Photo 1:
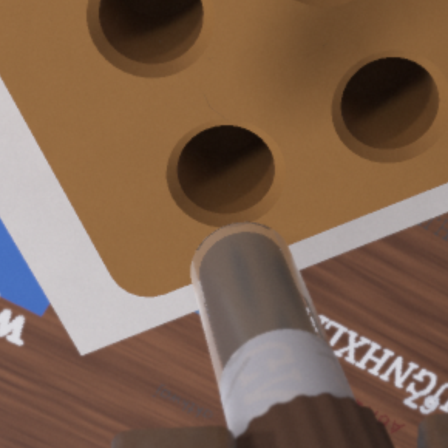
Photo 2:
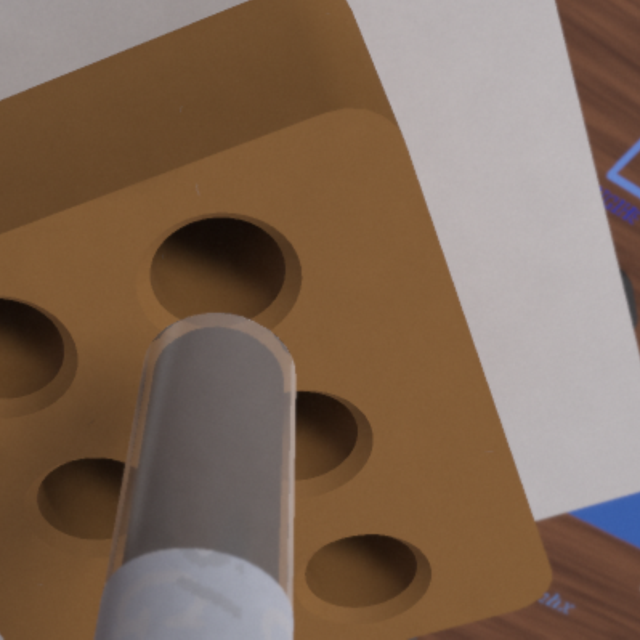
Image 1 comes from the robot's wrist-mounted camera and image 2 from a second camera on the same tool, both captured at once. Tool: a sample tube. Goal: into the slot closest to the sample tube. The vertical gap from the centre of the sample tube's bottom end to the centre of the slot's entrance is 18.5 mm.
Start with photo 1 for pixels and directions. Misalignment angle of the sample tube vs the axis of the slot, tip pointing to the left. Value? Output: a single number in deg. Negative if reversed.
8

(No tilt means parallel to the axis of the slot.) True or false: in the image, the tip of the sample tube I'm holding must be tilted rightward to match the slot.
True

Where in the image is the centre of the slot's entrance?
(226, 174)

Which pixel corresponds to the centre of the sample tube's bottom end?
(240, 264)

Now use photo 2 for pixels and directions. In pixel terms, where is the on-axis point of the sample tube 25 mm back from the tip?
(198, 593)

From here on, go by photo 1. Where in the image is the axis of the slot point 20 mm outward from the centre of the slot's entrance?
(229, 240)

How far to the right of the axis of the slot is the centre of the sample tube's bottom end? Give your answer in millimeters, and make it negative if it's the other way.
1.2

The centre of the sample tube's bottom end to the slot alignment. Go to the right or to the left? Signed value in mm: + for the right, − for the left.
-1.2

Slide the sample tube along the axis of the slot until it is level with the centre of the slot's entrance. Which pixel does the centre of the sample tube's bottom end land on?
(236, 201)

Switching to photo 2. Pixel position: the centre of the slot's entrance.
(218, 282)

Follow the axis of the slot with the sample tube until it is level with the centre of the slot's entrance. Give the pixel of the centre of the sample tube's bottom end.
(206, 248)

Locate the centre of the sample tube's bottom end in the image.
(219, 366)

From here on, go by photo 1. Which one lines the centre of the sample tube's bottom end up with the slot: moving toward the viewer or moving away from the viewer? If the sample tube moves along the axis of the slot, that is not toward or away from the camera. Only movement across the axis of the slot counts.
toward
